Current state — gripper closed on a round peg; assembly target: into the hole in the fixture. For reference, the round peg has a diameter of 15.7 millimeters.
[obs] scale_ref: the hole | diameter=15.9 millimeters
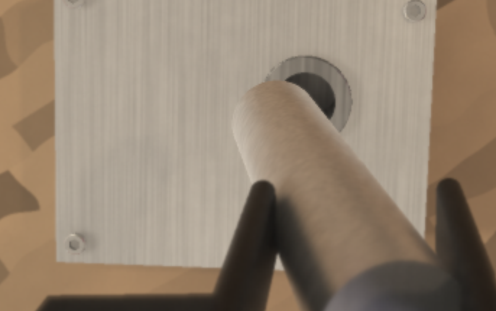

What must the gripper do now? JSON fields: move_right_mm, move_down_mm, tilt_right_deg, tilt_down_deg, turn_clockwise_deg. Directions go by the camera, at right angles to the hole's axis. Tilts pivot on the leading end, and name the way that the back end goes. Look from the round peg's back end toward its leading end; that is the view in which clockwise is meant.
{"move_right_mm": 1.4, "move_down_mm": 5.4, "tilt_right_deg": -13, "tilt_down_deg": -7, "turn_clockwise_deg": 0}
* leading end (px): [275, 122]
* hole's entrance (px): [305, 102]
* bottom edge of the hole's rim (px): [305, 132]
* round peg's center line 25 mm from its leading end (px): [299, 164]
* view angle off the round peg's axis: 17°
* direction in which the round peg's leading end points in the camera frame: [-0.23, -0.25, 0.94]
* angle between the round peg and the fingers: 13°
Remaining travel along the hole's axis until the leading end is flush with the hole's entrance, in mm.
Hard to tell when looking along the axis: about 58 to 82 mm. A side view would settle it.
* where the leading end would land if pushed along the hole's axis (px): [300, 81]
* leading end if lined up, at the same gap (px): [283, 152]
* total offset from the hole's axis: 5.6 mm
